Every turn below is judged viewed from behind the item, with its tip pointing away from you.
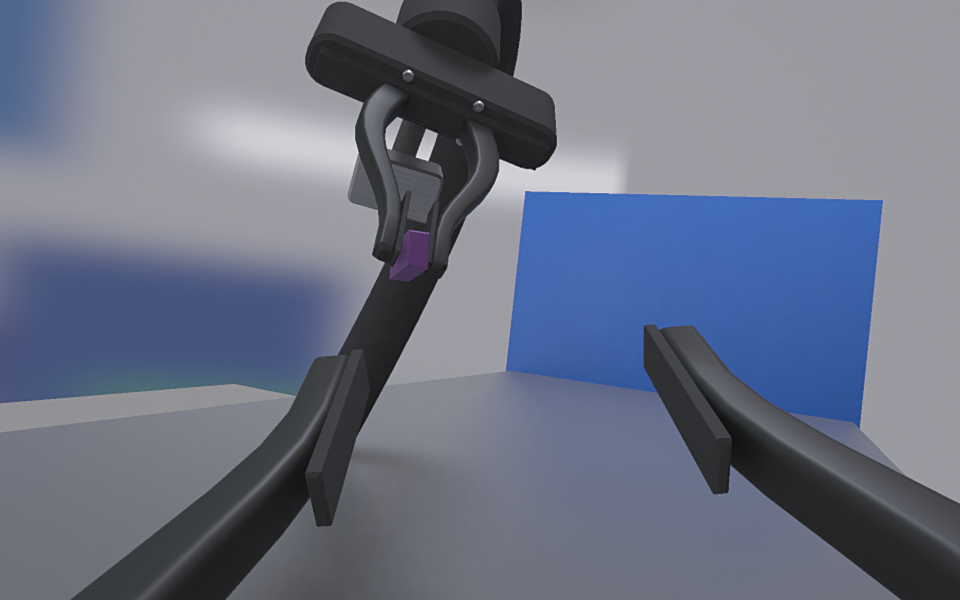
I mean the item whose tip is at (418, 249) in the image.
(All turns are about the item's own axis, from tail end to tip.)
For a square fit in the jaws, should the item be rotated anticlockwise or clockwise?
Anticlockwise
